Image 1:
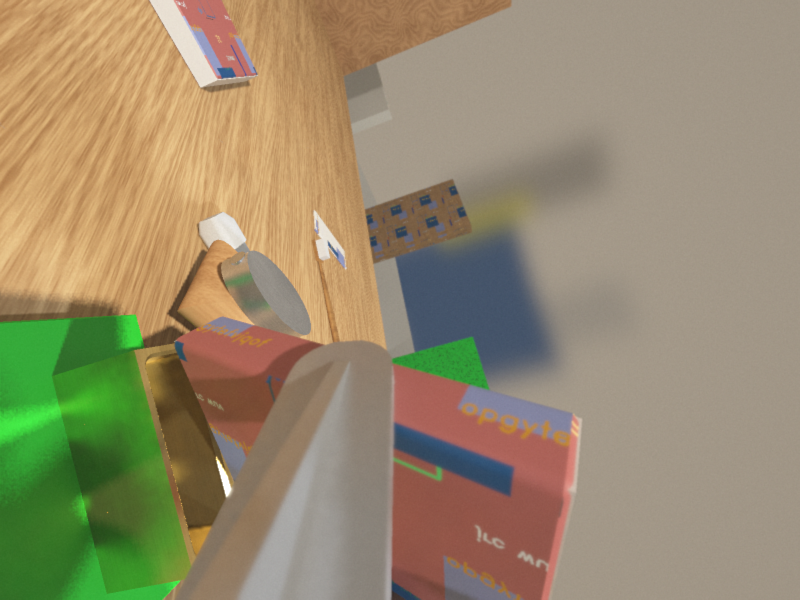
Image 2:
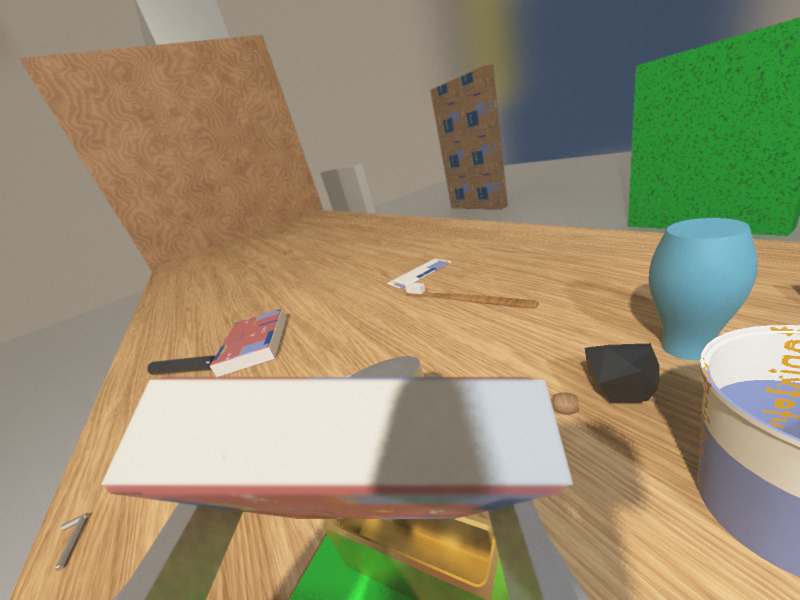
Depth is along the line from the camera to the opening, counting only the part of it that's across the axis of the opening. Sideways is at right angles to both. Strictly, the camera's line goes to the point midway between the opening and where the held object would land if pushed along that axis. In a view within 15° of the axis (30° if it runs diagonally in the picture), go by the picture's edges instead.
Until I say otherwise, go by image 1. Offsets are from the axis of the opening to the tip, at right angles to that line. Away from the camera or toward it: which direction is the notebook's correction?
Away from the camera.
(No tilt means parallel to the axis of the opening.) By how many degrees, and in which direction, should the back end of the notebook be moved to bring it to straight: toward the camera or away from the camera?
16°, away from the camera
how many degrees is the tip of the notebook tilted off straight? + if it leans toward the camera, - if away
-16°
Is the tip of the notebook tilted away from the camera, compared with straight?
Yes
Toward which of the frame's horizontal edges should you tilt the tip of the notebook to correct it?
Toward the bottom edge
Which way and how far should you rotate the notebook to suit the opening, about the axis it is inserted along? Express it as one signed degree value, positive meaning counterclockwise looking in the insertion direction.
-22°
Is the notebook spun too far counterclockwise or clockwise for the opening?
Counterclockwise
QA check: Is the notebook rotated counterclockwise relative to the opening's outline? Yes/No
Yes
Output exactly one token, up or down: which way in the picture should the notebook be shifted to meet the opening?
down
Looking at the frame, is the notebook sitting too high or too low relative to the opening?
Too high
